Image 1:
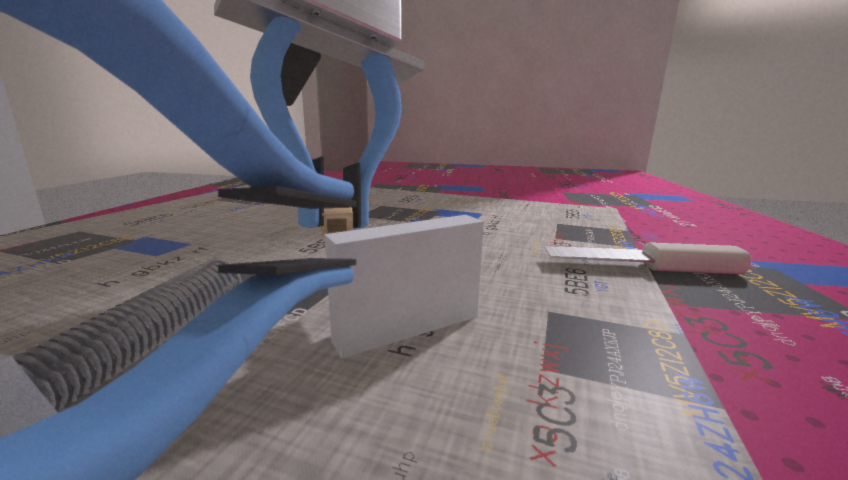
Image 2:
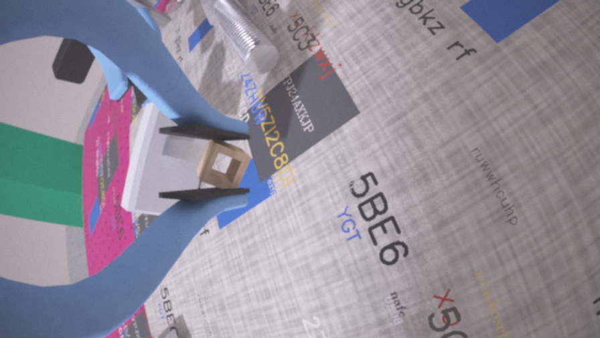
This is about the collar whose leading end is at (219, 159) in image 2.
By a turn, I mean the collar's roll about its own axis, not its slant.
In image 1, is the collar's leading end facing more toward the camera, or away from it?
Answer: toward

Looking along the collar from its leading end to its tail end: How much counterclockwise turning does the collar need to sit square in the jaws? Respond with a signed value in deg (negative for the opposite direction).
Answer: -20

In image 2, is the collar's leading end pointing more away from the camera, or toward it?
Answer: away
